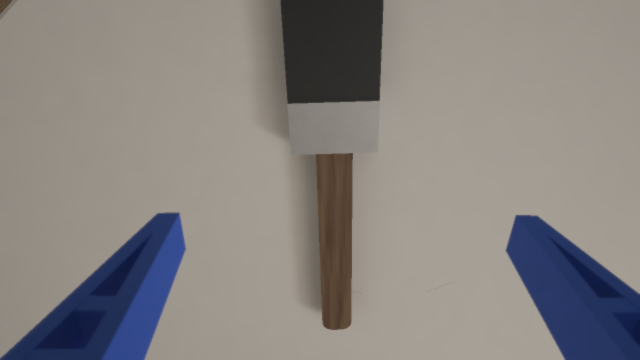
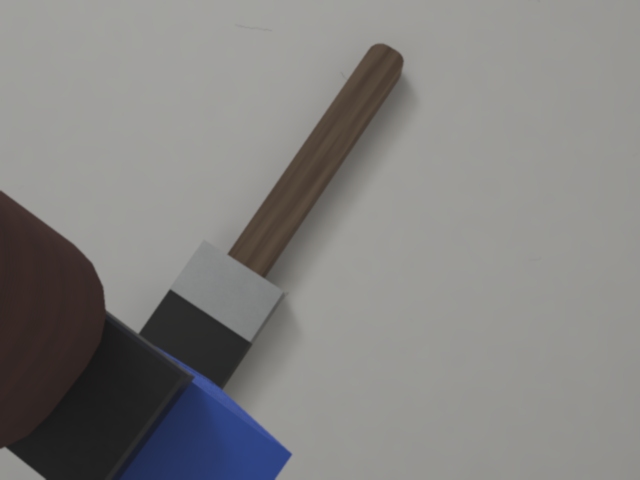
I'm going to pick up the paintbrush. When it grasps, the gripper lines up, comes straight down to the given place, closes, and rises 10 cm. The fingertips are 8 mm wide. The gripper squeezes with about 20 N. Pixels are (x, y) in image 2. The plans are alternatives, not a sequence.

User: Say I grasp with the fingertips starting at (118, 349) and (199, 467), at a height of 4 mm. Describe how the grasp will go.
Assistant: It slips out as the fingers close.

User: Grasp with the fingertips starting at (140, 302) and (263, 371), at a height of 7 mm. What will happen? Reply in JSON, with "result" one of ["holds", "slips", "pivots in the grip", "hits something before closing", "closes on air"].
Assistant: {"result": "holds"}

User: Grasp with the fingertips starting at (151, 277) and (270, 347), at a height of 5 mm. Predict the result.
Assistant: It's held firmly, and lifts cleanly.

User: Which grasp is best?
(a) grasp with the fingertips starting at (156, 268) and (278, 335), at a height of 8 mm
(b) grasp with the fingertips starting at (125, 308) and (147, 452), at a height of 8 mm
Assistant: (a)

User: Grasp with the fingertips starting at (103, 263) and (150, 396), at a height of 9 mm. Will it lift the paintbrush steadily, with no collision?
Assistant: No.

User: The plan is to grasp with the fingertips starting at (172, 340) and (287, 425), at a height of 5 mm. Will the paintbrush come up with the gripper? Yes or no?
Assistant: No

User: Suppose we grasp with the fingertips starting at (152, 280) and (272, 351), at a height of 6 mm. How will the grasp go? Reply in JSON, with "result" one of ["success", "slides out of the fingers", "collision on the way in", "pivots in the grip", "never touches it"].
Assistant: {"result": "success"}

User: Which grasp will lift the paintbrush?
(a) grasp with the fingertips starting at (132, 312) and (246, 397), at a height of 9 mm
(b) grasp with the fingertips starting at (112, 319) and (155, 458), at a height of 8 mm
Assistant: (a)

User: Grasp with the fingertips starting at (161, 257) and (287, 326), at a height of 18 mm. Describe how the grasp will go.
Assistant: The fingers miss it, and close on air.

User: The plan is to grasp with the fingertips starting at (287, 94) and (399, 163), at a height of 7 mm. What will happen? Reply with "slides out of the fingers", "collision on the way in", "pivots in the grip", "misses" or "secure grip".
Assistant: secure grip
